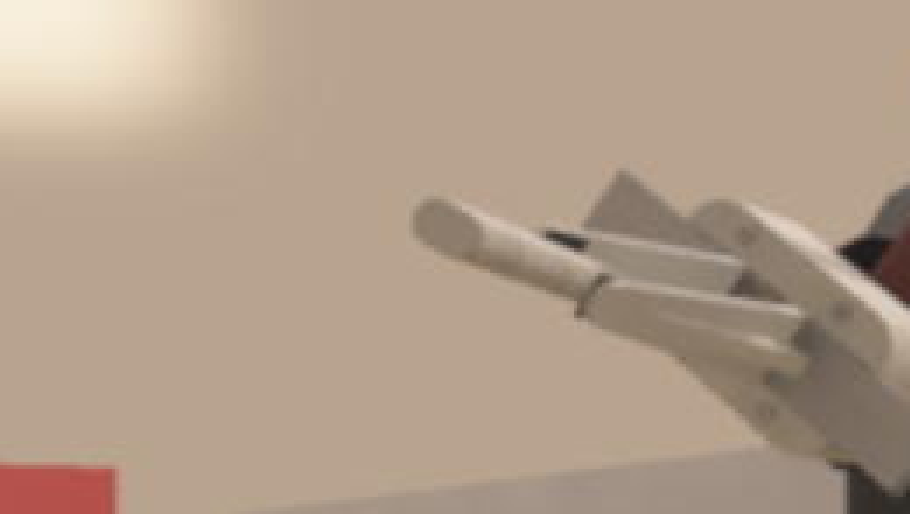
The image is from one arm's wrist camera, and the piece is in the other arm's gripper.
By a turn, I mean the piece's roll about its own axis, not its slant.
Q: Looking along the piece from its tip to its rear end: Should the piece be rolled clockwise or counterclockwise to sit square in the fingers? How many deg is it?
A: clockwise, 11°
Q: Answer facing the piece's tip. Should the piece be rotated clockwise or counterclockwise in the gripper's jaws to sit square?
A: clockwise
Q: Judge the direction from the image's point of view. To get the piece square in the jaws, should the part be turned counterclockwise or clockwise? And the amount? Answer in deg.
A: clockwise, 11°
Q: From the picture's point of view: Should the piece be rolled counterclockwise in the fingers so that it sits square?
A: no
